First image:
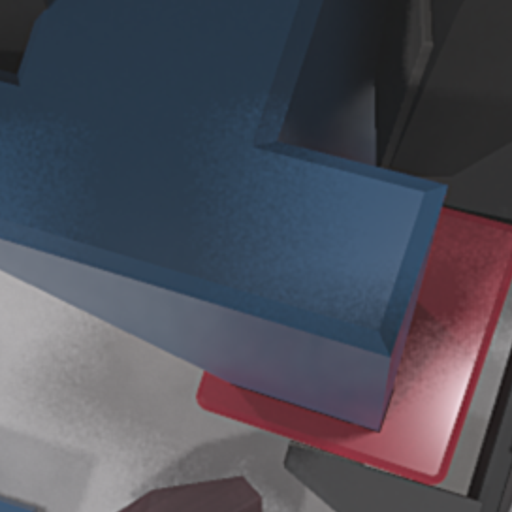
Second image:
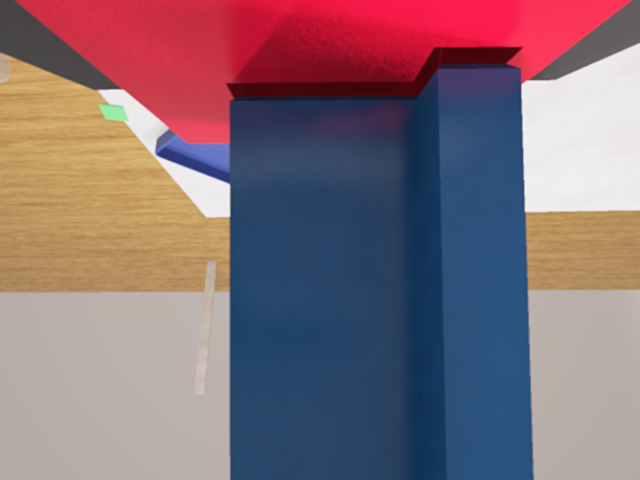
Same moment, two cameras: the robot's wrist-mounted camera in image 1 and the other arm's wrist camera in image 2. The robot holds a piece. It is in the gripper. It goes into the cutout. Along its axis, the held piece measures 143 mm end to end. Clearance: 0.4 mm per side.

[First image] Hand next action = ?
It's lined up and straight, so slide it straight in.
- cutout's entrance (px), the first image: (328, 333)
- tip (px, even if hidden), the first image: (328, 333)
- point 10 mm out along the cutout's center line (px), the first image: (325, 326)
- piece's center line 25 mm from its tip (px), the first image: (320, 314)
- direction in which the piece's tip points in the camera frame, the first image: [0.18, 0.05, 0.98]
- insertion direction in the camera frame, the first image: [0.18, 0.05, 0.98]
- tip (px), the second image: (351, 112)
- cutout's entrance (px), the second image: (351, 103)
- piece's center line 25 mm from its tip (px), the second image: (353, 259)
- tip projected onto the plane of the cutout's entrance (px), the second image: (351, 103)
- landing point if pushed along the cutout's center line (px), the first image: (328, 334)
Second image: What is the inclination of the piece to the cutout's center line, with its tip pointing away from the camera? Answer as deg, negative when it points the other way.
0
